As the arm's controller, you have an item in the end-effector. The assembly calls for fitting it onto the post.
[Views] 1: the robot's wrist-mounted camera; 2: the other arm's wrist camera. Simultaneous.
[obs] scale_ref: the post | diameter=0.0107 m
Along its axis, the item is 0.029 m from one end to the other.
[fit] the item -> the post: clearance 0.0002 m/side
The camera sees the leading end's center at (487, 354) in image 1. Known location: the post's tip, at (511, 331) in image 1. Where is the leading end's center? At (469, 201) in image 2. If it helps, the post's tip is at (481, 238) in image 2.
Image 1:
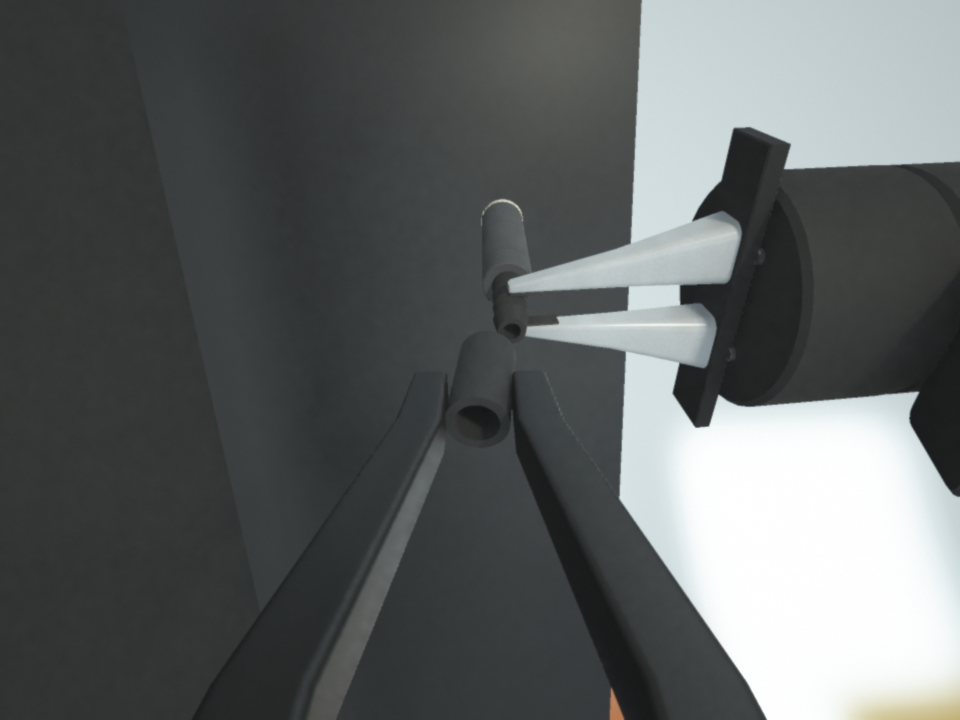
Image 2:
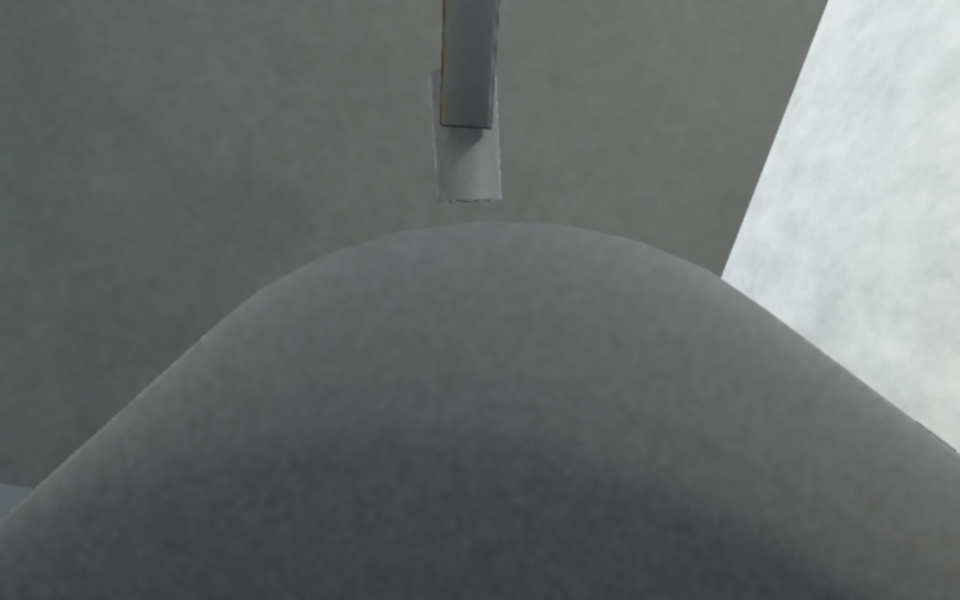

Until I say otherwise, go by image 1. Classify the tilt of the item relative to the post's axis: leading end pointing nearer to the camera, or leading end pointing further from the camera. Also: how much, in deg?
0°
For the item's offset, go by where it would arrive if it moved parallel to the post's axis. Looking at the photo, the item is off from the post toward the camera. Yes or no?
No
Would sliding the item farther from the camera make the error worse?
Yes
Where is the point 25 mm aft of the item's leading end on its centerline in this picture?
(479, 411)
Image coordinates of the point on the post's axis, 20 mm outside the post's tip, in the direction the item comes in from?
(515, 371)
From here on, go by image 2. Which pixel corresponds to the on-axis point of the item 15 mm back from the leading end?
(466, 138)
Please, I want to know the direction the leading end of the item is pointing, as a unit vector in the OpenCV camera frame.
[0.05, 0.98, 0.18]
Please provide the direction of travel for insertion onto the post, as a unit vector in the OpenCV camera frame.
[0.04, 0.96, 0.28]
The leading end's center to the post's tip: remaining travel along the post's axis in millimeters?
8 mm
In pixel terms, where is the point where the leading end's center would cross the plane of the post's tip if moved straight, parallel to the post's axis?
(471, 234)
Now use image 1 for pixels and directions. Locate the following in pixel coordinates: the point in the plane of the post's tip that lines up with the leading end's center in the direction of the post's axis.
(487, 338)
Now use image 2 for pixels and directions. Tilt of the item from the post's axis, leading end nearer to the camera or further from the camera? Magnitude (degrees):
nearer, 6°
